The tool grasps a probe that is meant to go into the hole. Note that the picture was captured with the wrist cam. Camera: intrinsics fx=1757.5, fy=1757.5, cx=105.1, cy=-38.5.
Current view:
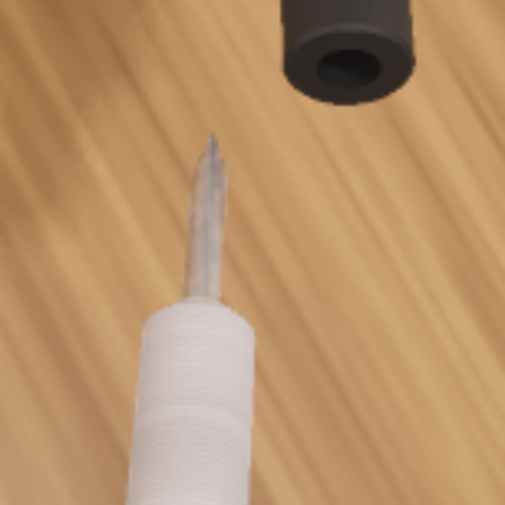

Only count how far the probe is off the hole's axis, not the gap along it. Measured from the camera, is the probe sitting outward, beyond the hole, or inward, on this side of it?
Outward
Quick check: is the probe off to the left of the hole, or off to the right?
It's off to the left.
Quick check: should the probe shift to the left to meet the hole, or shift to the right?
It should shift to the right.
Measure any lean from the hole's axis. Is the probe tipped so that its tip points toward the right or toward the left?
Its tip points toward the right.
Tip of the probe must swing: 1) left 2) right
1
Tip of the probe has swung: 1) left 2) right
2
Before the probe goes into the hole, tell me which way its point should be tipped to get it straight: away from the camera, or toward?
Toward
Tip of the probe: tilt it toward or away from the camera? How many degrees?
Toward, 5.0°
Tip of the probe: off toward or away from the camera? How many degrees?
Away, 5.0°
